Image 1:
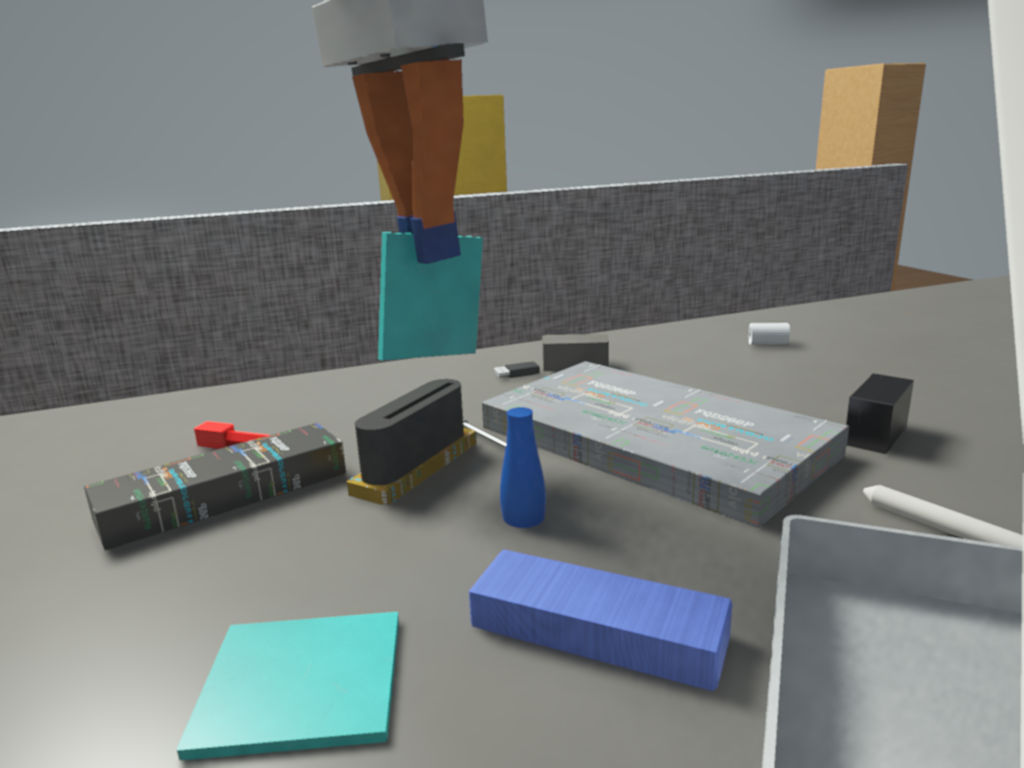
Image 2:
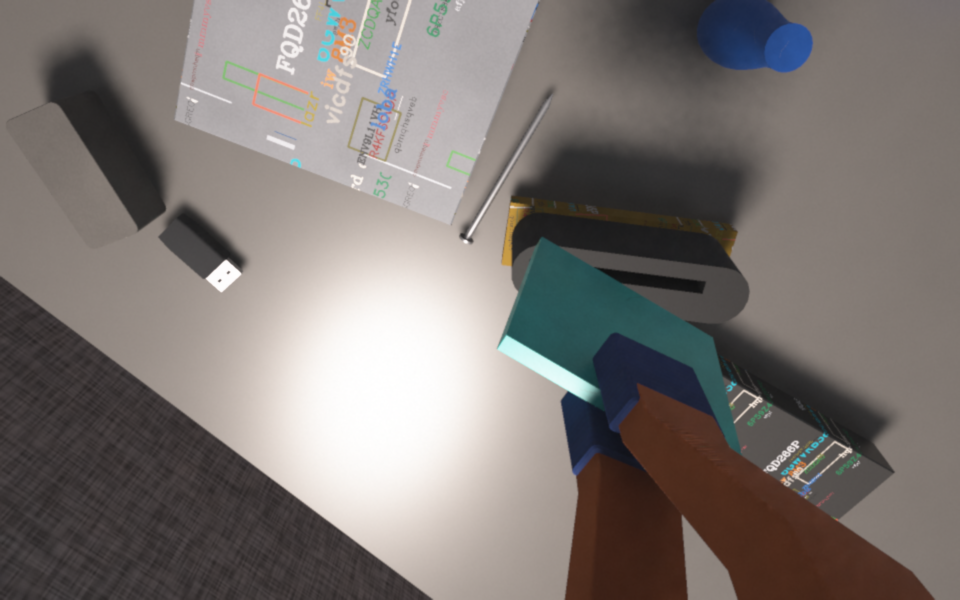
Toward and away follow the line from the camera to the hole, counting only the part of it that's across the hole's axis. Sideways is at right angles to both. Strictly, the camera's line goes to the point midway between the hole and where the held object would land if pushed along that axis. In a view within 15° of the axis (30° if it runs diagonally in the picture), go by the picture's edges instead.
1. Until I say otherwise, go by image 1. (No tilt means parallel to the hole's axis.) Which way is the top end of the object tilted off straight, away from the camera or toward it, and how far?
Away from the camera, 6 degrees
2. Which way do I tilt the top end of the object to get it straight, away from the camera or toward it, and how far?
Toward the camera, 6 degrees
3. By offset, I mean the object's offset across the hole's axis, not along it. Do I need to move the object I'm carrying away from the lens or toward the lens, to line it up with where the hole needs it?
I need to move it away from the lens.
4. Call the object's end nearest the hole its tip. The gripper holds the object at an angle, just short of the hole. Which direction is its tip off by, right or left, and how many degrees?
Left, 7 degrees
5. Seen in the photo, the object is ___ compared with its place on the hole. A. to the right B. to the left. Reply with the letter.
A
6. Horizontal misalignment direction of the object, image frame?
right
